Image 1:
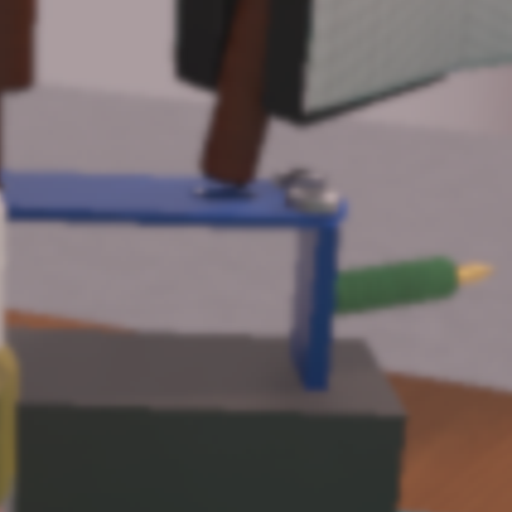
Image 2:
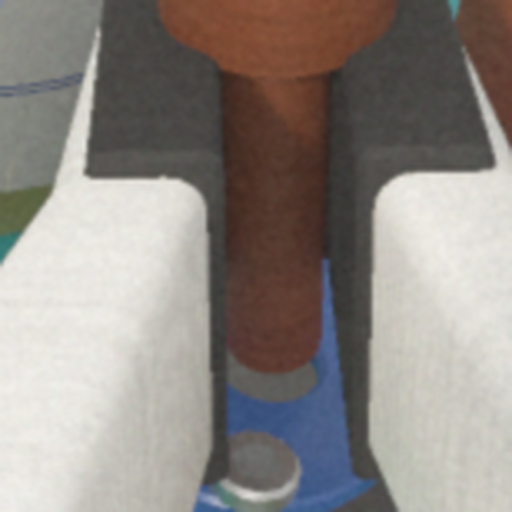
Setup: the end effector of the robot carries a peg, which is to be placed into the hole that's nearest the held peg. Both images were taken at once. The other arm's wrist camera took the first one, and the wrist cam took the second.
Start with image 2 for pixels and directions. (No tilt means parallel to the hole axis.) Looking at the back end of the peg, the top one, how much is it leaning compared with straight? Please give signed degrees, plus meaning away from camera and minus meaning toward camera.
-9°
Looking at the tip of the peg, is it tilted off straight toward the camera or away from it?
Away
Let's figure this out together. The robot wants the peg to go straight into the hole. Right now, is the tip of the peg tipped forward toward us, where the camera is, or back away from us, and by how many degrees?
Back away from us, 9 degrees.
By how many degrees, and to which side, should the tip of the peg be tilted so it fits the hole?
7° to the left
